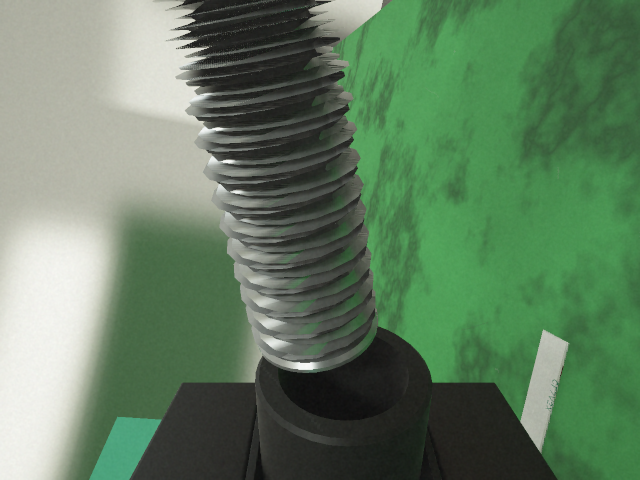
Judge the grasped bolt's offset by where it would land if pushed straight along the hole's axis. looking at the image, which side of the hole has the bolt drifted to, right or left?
left
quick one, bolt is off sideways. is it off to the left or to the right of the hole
to the left
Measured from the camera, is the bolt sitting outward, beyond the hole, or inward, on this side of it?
Outward
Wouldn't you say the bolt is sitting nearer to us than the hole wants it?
No
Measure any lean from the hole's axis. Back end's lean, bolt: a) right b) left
b
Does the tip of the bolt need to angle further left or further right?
Further left
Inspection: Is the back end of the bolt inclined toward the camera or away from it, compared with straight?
The back end is inclined 4° toward the camera.
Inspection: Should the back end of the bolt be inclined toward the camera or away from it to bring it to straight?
The back end should be inclined 4° away from the camera.
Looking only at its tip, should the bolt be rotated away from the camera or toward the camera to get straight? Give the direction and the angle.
Toward the camera, 4°
